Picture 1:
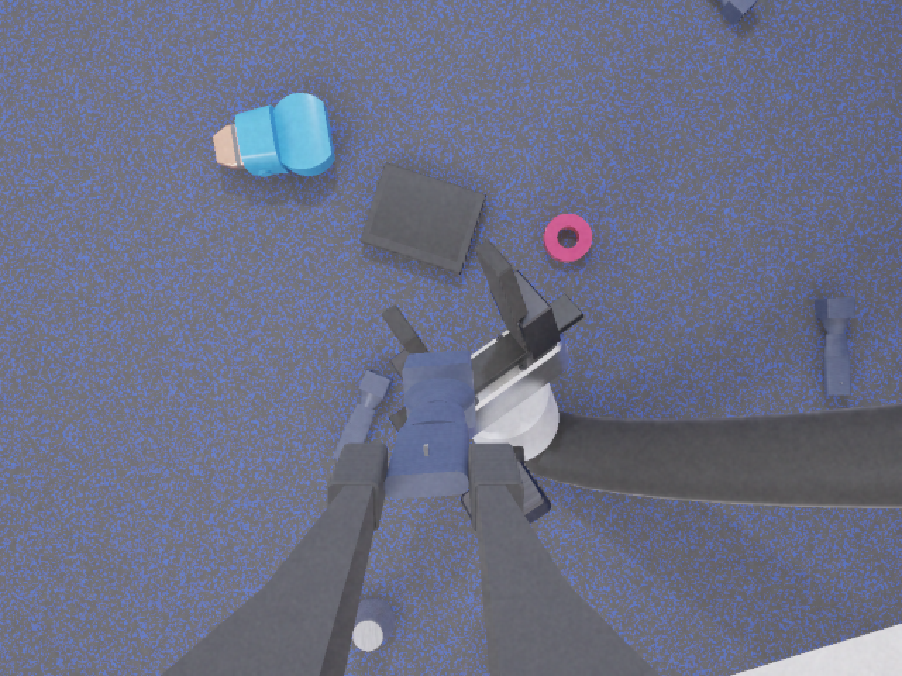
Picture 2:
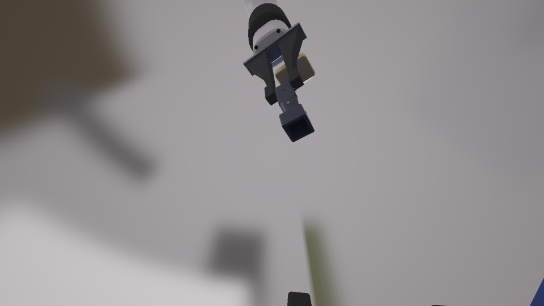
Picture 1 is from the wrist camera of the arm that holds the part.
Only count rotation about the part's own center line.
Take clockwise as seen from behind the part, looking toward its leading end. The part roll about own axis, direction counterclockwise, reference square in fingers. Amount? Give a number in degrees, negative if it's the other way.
5
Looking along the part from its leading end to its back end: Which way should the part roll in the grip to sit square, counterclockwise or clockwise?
counterclockwise
